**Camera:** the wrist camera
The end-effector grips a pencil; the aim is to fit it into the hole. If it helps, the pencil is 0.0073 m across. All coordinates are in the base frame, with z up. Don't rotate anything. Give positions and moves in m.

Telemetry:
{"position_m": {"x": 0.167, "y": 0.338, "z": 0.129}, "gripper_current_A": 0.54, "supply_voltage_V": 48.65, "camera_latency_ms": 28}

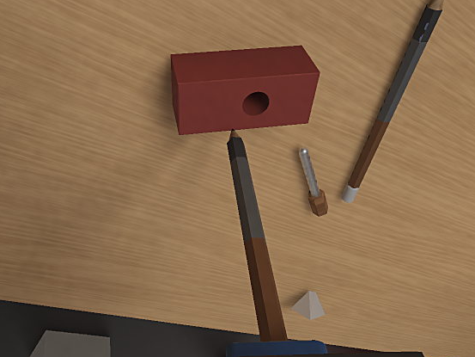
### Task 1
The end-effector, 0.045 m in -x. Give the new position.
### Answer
{"x": 0.122, "y": 0.338, "z": 0.129}
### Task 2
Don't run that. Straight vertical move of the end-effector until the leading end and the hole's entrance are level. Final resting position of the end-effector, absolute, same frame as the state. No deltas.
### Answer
{"x": 0.167, "y": 0.338, "z": 0.129}
